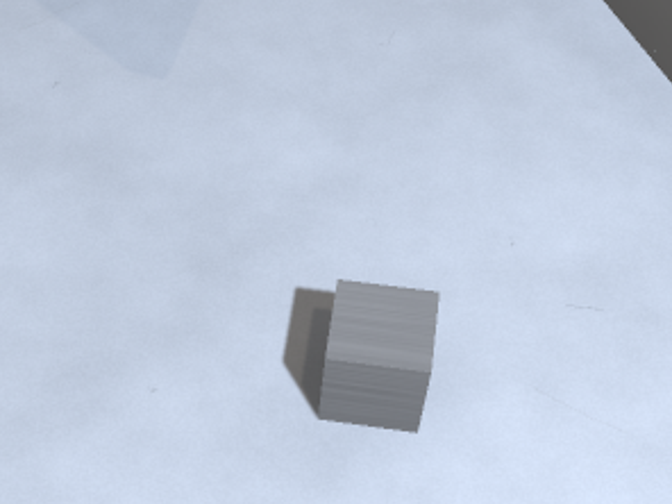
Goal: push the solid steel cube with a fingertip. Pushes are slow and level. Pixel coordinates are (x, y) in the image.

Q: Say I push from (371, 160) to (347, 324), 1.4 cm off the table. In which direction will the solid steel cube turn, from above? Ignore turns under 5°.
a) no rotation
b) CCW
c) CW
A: b
